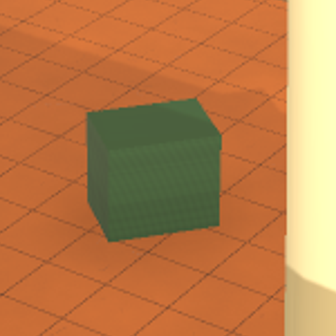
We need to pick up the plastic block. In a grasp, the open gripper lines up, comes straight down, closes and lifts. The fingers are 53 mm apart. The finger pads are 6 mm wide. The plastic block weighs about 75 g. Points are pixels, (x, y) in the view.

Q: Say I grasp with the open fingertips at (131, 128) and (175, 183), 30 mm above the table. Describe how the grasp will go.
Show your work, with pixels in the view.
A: Way in: clear.
The fingers overlap it by 16 mm from their tips.
Width at the pads: 37 mm
Once gripped, the pads press on it about 5° from head-on.
Weight: about 75 g
Center of mass: (152, 169), 0 mm horizontally from the middle of where it's gripped
The pads can hold that.
Answer: It's held firmly, and lifts cleanly.
